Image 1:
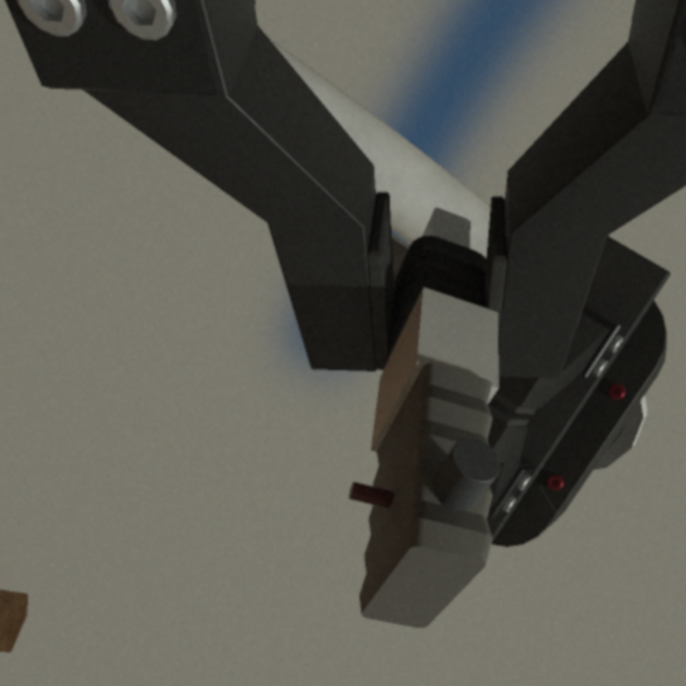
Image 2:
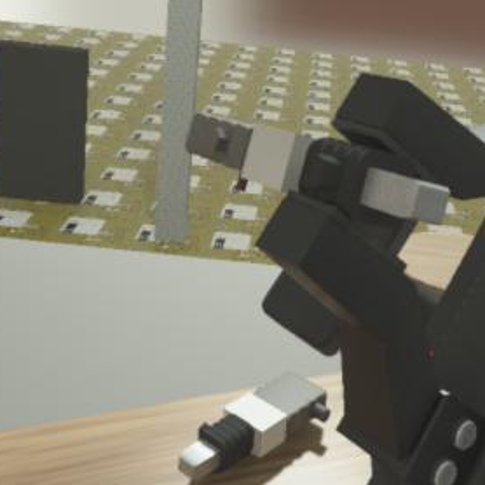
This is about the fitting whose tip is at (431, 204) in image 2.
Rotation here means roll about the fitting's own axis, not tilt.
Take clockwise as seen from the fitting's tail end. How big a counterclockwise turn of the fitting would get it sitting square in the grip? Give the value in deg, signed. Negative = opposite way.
+20

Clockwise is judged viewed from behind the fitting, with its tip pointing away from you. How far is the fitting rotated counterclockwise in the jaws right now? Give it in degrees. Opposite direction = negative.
-20

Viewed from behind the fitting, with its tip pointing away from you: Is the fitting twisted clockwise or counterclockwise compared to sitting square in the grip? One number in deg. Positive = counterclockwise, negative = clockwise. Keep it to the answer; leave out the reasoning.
-20

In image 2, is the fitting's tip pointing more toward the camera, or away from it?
Toward
